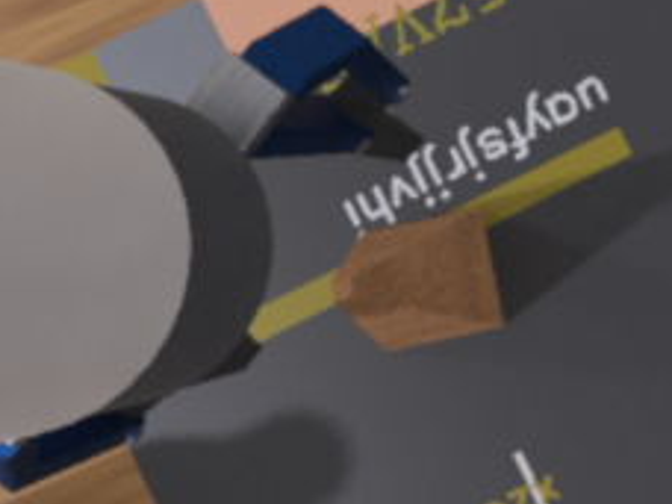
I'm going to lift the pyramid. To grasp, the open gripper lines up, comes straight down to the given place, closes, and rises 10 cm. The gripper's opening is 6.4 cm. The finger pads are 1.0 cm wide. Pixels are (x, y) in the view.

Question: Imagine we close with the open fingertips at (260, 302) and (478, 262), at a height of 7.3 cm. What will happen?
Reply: It's held firmly, and lifts cleanly.
